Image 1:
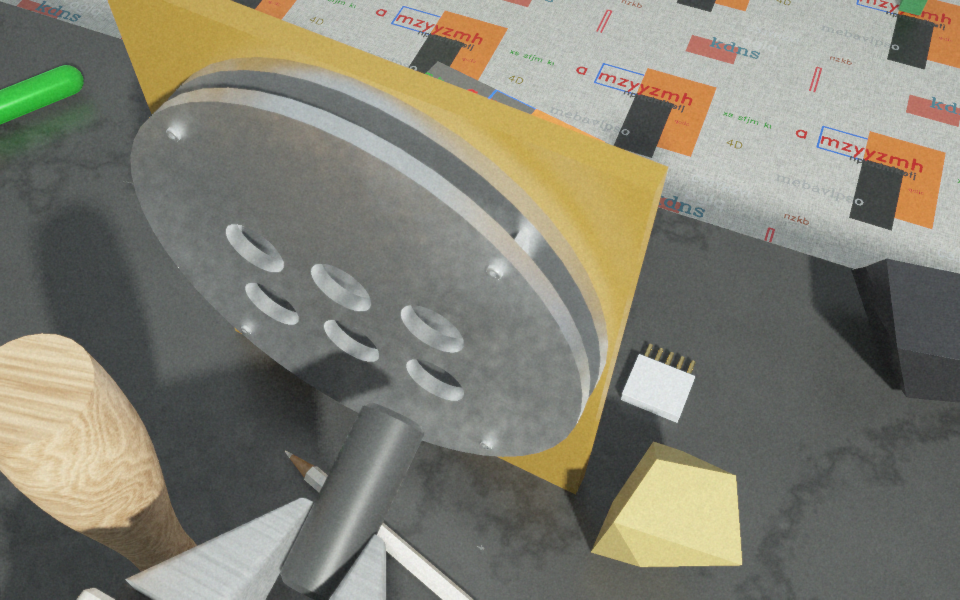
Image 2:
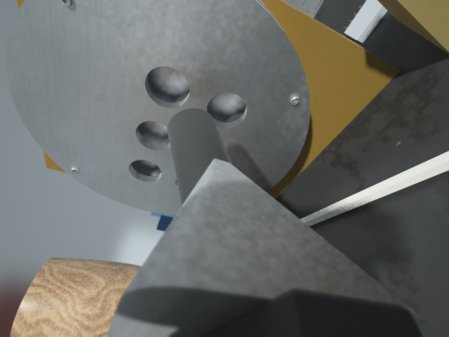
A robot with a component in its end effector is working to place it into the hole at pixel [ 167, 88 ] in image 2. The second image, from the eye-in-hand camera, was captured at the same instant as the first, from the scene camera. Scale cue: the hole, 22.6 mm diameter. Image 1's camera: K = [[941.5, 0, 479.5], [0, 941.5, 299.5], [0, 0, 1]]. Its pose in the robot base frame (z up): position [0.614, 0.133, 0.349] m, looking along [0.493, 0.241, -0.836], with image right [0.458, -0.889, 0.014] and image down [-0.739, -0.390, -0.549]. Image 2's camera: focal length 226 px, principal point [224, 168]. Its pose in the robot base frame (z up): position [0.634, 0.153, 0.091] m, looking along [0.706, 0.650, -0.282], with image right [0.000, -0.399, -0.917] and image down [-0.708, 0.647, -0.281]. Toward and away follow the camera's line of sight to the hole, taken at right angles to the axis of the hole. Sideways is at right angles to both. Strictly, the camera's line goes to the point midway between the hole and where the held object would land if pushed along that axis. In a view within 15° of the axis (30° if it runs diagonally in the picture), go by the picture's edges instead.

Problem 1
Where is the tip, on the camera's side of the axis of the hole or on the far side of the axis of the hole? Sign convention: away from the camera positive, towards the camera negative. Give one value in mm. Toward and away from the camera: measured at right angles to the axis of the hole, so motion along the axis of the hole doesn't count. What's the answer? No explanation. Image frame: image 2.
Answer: +0.2
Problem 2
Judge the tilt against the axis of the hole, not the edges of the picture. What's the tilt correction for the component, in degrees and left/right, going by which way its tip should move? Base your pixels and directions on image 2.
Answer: 17° right
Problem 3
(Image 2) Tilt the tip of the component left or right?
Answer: Right
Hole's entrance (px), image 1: [432, 329]
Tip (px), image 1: [396, 414]
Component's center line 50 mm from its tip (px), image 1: [323, 564]
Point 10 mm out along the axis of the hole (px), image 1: [416, 353]
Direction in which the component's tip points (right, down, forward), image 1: [0.42, -0.88, 0.23]
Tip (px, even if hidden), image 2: [190, 125]
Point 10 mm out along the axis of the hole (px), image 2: [163, 98]
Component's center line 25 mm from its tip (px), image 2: [202, 165]
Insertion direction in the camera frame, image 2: [0.00, -0.71, 0.71]
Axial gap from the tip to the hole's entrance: 25.0 mm
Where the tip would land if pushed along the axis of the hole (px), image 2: [195, 99]
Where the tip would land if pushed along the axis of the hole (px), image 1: [434, 353]
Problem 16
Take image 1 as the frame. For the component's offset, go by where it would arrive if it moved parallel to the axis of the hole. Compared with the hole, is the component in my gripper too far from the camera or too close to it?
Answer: It's too far from the camera.
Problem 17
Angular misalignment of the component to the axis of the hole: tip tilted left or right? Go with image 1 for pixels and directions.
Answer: Left
